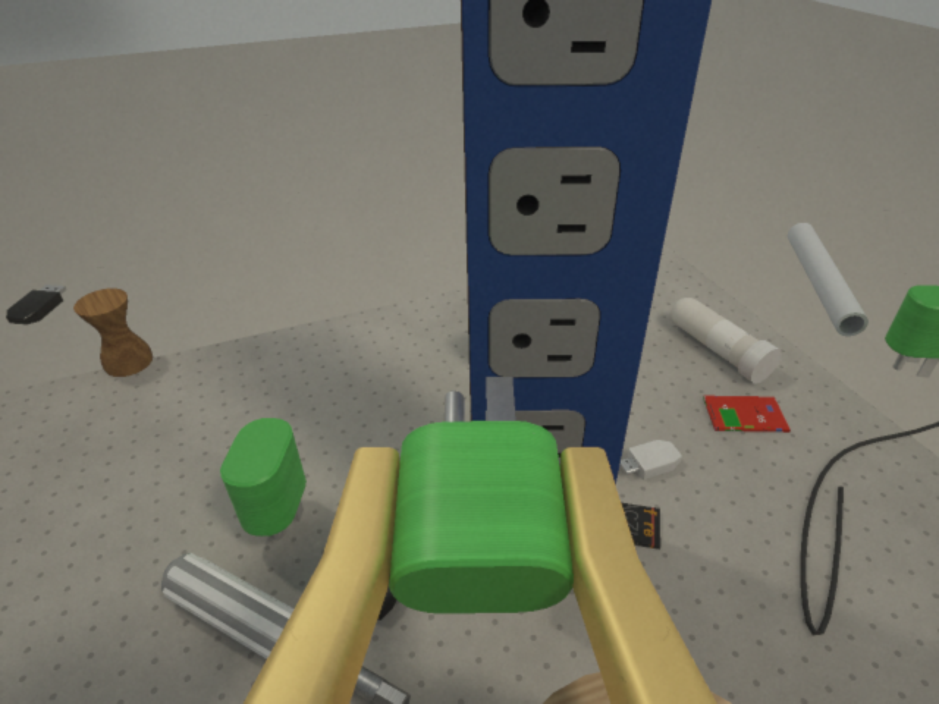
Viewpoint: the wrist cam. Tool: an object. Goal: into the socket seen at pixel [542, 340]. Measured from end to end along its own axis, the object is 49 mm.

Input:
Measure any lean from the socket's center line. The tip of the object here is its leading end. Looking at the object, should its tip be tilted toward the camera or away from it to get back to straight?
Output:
away

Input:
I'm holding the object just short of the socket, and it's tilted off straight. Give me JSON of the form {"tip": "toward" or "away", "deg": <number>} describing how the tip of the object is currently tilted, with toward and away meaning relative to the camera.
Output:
{"tip": "toward", "deg": 6.1}

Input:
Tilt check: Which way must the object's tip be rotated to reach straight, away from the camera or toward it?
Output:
The tip must be rotated 6.1° away from the camera.

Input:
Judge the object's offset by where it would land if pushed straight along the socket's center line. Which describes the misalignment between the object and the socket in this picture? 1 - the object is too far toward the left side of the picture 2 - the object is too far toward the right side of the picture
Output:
1

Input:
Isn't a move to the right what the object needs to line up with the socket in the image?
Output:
Yes

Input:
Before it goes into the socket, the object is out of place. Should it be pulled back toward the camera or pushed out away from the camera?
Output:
Pushed out
